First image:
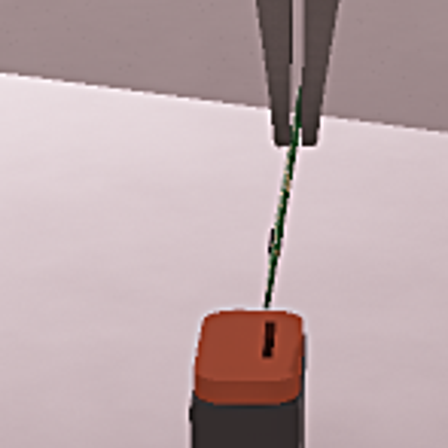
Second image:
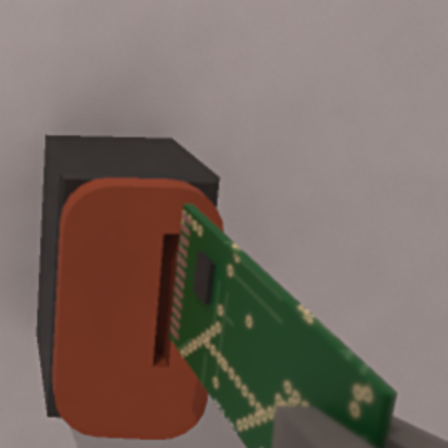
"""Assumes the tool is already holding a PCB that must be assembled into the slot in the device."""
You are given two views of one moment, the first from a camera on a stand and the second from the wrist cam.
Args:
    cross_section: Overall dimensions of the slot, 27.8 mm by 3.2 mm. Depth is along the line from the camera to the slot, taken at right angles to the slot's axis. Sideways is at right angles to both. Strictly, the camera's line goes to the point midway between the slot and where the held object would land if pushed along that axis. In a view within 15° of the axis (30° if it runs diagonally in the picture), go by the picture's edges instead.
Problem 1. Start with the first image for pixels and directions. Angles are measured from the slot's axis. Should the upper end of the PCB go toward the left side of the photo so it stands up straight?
Yes
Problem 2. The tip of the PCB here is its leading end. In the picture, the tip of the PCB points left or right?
left
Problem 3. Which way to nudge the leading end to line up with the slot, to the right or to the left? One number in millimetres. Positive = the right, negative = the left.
+0.4
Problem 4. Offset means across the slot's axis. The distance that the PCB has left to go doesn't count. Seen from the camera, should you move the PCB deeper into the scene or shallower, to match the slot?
Shallower
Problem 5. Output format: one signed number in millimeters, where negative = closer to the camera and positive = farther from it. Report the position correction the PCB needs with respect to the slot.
-10.4
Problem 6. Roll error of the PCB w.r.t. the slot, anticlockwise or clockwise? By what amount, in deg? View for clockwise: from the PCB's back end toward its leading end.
1.0° anticlockwise
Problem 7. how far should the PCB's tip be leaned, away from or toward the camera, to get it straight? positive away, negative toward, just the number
-6.2°
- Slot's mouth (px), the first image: x=268, y=339
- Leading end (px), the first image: x=268, y=288
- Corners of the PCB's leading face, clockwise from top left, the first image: x=267, y=267, x=272, y=268, x=269, y=309, x=263, y=309
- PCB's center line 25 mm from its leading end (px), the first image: x=281, y=210
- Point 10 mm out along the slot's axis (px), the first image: x=269, y=307
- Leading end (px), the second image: x=180, y=272
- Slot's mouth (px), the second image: x=166, y=301
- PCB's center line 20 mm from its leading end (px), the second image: x=227, y=328
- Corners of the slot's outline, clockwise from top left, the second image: x=163, y=233, x=180, y=233, x=168, y=367, x=152, y=366
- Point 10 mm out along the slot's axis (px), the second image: x=177, y=322
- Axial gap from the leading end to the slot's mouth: 12.0 mm
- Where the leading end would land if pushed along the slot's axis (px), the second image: x=166, y=251
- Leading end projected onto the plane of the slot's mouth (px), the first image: x=267, y=326
